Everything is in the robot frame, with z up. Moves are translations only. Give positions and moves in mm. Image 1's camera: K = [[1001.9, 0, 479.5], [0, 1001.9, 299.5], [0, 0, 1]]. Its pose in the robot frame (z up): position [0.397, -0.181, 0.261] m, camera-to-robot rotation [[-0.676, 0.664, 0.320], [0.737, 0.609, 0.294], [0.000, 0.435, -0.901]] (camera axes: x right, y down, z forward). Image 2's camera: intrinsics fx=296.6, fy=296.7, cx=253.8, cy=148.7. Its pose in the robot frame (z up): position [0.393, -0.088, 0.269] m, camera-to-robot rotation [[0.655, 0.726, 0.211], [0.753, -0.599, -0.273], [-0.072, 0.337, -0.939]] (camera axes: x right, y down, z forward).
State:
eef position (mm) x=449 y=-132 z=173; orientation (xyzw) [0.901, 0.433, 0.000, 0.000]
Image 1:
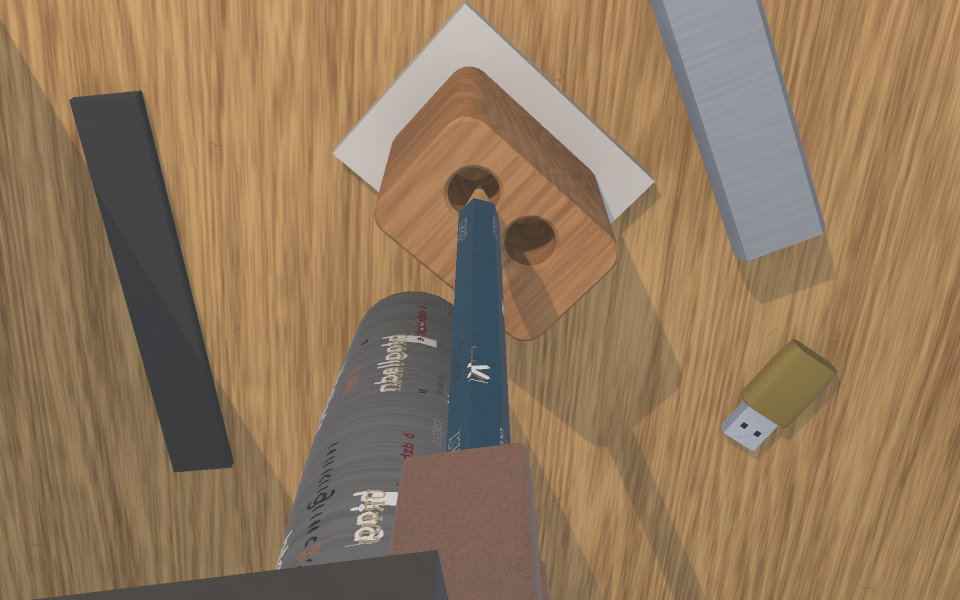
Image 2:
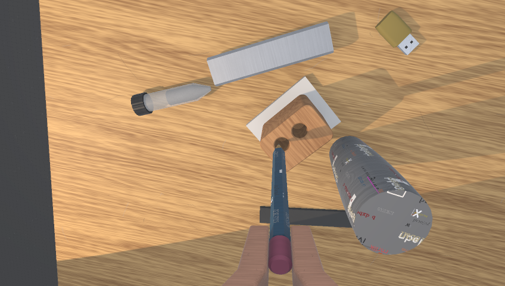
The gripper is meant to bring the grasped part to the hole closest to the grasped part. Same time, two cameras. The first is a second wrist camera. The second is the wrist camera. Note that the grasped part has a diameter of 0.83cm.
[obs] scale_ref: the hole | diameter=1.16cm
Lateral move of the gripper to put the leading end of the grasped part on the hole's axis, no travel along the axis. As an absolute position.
x=452 y=-131 z=173

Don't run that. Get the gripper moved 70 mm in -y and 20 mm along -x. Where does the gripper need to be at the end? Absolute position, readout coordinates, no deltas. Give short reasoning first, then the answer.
Now at x=449 y=-132 z=173
Move by x=-20 y=-70 z=0
x: 449 - 20 = 429
y: -132 - 70 = -202
z: 173 + 0 = 173
Answer: x=429 y=-202 z=173
